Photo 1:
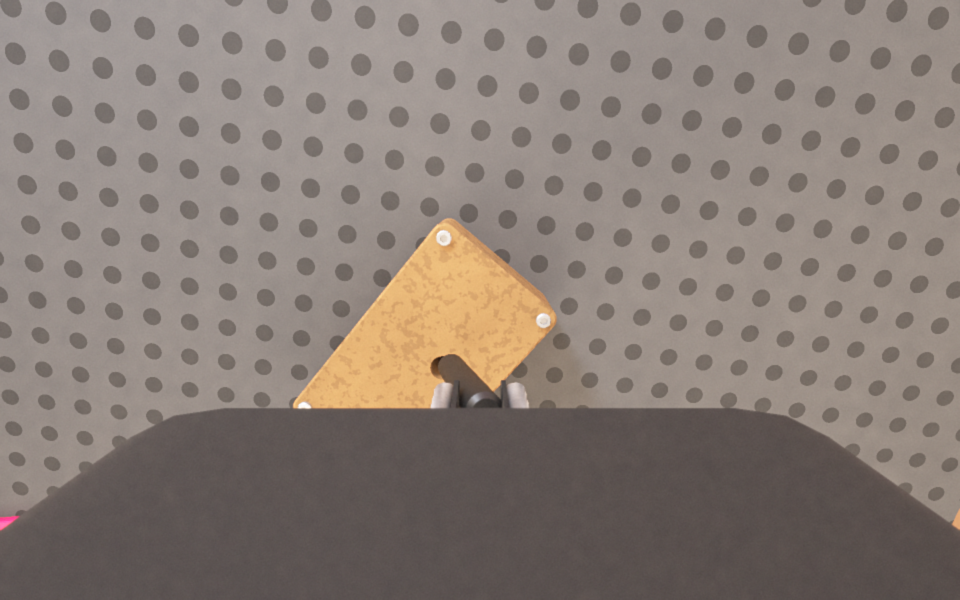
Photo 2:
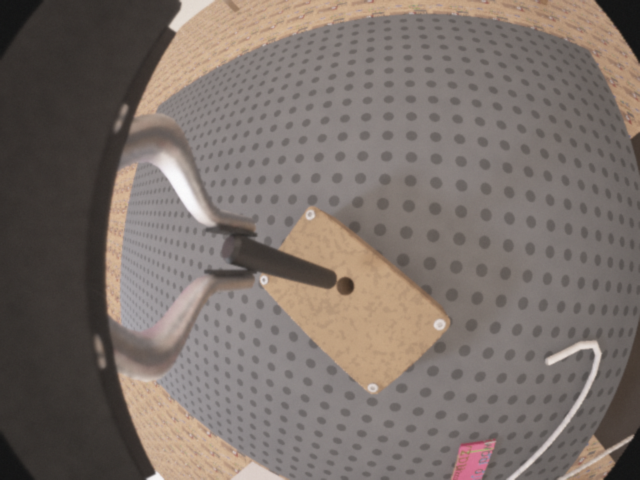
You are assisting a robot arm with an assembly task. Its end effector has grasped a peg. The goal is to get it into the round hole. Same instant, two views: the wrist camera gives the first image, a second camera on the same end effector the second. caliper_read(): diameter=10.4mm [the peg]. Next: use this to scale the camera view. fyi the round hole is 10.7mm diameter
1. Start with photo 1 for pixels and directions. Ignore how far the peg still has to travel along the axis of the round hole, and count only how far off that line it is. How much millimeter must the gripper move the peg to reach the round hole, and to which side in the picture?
3.0 mm to the left
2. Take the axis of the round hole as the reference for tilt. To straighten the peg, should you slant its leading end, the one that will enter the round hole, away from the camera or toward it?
toward
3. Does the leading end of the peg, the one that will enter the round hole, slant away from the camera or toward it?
away
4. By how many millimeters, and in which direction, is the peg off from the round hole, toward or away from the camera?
5.8 mm toward the camera
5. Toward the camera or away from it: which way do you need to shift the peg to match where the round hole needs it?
Away
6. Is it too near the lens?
Yes
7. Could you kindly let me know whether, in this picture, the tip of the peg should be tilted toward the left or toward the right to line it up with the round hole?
The tip should be tilted toward the right.
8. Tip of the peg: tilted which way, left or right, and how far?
10° to the left
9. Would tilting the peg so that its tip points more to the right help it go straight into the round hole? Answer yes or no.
yes
